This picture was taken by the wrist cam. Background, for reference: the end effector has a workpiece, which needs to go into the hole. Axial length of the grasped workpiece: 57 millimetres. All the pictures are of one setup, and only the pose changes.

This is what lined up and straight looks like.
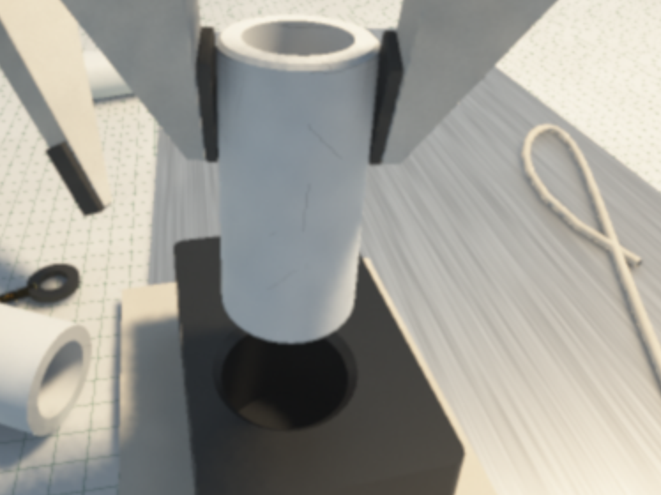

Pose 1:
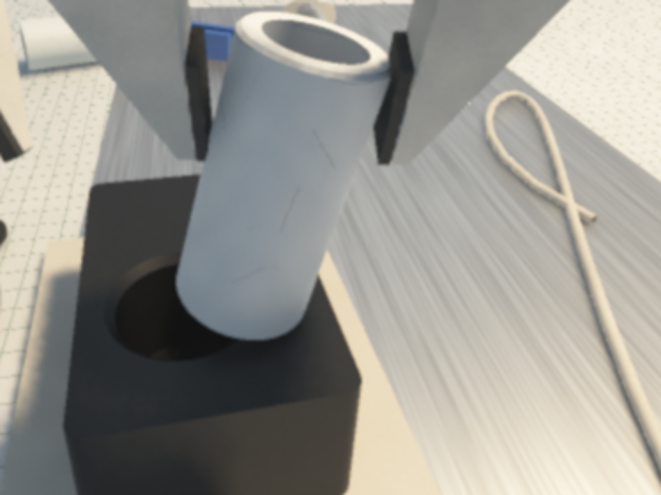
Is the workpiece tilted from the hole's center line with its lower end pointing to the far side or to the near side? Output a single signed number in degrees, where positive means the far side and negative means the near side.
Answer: 2
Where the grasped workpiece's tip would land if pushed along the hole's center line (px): (242, 301)

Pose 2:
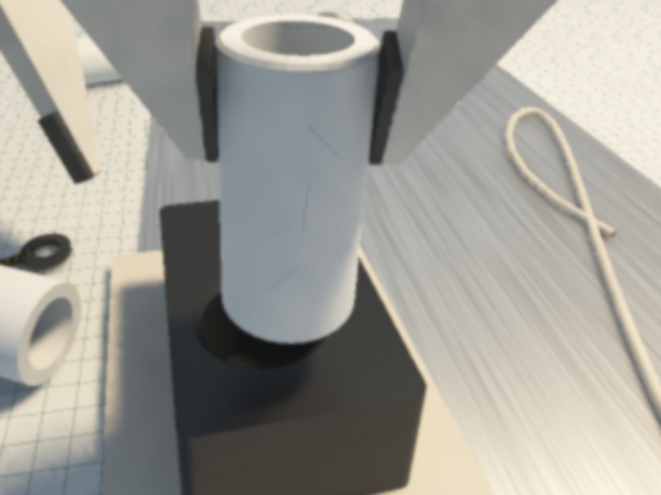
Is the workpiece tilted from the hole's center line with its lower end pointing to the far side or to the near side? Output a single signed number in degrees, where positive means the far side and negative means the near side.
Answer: 0
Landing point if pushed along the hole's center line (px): (285, 351)
